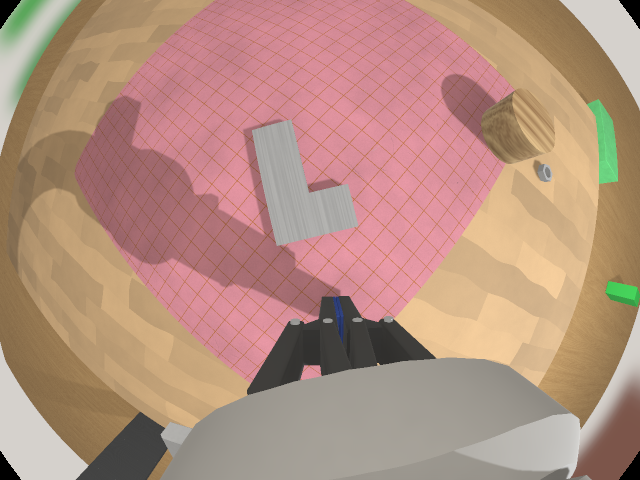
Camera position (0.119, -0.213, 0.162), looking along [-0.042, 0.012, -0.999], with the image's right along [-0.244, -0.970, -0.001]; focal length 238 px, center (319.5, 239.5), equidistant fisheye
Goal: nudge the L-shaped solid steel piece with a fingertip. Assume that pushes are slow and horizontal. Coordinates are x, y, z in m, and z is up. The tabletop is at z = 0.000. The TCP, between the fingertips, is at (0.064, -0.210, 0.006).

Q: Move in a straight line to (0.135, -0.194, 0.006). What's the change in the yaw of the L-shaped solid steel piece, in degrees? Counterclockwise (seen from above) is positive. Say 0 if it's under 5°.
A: -16

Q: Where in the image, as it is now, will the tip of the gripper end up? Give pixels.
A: (286, 213)

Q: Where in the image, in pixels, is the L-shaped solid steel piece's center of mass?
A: (295, 187)

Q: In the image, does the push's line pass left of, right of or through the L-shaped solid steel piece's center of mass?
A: Left of it
